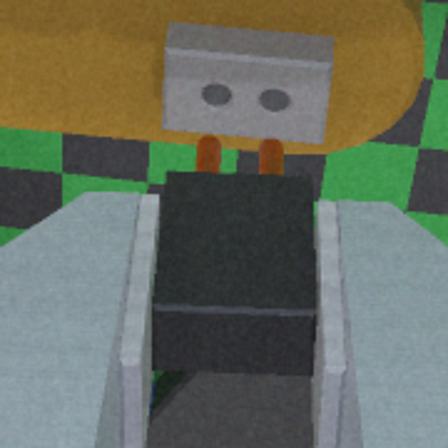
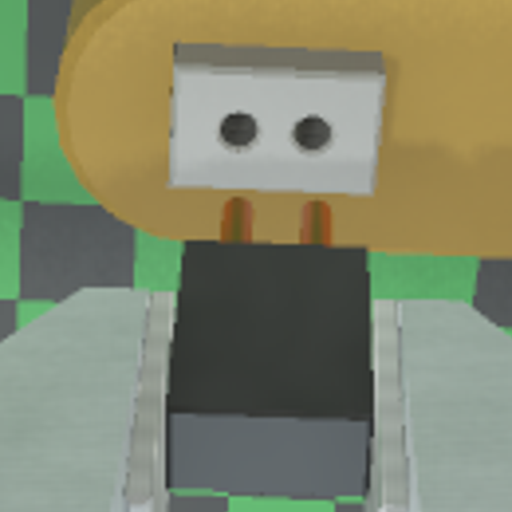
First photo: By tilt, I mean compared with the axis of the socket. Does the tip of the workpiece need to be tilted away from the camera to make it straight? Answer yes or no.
no
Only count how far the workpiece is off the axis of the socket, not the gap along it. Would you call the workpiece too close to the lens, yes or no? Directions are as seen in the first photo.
Yes
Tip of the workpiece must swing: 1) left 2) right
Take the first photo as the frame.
2
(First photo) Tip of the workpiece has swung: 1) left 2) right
1
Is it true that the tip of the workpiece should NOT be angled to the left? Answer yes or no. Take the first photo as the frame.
yes
